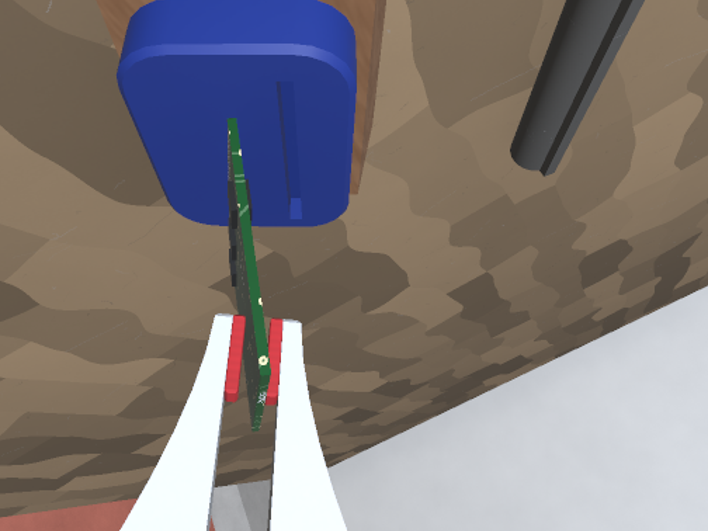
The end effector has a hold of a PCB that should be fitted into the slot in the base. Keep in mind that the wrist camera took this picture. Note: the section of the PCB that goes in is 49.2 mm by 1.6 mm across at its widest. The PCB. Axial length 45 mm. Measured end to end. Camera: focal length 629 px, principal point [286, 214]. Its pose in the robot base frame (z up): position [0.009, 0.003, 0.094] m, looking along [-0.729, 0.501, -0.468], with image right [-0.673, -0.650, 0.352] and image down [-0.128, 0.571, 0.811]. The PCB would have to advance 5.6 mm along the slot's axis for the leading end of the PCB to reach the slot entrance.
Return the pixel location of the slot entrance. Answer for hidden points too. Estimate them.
[291, 161]
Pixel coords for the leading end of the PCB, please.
[232, 188]
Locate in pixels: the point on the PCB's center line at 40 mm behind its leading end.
[256, 379]
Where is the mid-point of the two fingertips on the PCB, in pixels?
[257, 322]
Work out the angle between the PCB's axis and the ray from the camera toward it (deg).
60 degrees
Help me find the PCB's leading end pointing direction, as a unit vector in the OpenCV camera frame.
[-0.15, -0.88, 0.46]
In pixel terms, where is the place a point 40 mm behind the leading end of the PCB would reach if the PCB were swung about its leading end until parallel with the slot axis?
[212, 380]
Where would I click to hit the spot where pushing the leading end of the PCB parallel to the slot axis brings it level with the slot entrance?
[234, 166]
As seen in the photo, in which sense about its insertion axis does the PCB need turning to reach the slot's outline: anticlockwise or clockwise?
anticlockwise
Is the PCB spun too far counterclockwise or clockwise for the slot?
Clockwise
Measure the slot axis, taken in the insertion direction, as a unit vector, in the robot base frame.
[-0.27, -0.29, -0.92]
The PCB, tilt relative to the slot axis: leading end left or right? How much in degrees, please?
Left, 11 degrees
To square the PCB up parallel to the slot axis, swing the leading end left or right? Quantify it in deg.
Right, 11 degrees
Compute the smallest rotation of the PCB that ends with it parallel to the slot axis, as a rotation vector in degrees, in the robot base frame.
[-7, 9, -1]
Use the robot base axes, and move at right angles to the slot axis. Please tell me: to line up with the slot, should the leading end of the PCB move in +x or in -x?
-x
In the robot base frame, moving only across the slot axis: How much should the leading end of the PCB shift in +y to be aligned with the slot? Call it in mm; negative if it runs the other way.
-9.4
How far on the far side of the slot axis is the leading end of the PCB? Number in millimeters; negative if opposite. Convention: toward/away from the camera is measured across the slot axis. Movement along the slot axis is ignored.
3.3
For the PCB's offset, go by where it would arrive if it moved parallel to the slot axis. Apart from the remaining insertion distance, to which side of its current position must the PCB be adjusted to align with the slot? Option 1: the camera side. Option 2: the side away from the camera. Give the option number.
1
